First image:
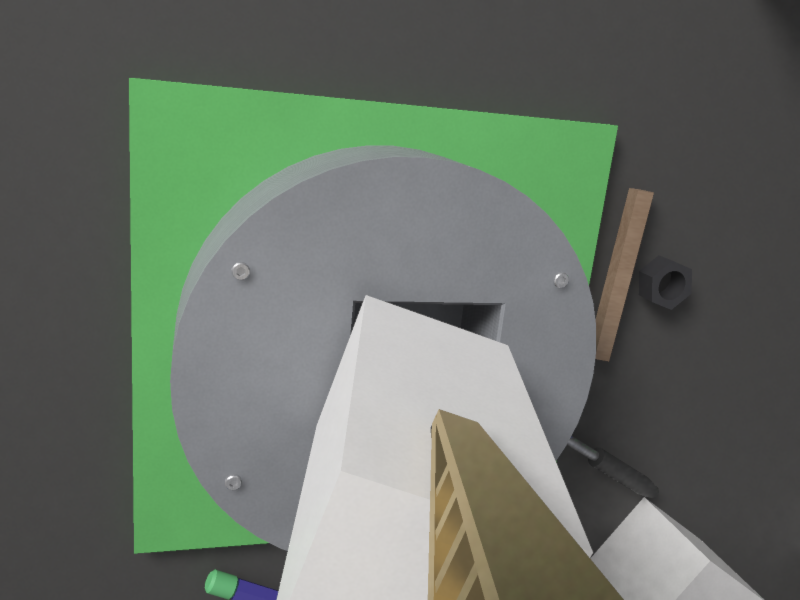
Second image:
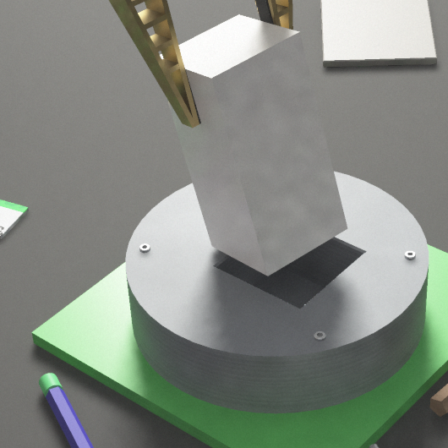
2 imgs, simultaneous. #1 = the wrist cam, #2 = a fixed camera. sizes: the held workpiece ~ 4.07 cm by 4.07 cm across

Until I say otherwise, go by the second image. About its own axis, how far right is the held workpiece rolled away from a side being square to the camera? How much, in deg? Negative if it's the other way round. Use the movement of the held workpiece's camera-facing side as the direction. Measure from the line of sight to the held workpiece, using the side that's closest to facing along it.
29
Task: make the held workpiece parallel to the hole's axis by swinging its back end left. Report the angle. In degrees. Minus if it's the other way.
-12
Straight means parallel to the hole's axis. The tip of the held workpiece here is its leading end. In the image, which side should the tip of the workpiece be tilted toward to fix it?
Left
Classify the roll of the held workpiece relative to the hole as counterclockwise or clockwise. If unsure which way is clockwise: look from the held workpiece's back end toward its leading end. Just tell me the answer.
Clockwise
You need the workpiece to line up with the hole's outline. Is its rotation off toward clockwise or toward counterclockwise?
It's off toward clockwise.
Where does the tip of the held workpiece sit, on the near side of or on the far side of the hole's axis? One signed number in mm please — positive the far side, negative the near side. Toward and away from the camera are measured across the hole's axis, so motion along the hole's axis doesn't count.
4.2
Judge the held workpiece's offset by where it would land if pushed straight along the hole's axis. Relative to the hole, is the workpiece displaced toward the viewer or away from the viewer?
Away from the viewer
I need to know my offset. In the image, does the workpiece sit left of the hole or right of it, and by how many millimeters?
Left of it, 4.4 mm
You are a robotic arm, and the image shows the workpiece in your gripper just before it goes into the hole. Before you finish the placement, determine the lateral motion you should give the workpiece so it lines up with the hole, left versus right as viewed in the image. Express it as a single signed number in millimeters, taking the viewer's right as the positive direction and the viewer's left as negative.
+4.4 mm
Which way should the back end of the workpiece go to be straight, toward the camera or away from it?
Toward the camera, by 8°.
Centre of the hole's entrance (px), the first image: (423, 376)
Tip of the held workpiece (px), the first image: (410, 386)
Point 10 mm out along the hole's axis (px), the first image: (433, 390)
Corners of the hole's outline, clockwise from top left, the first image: (356, 303), (502, 306), (482, 440), (343, 446)
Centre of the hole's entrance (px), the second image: (290, 258)
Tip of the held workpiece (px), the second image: (278, 237)
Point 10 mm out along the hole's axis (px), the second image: (289, 239)
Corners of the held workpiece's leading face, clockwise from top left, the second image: (211, 246), (288, 202), (347, 228), (267, 276)
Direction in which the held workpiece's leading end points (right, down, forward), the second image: [0.27, 0.82, 0.50]
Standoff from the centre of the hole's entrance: 7.8 mm
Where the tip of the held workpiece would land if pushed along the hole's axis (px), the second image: (279, 252)
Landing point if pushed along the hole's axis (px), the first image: (403, 374)
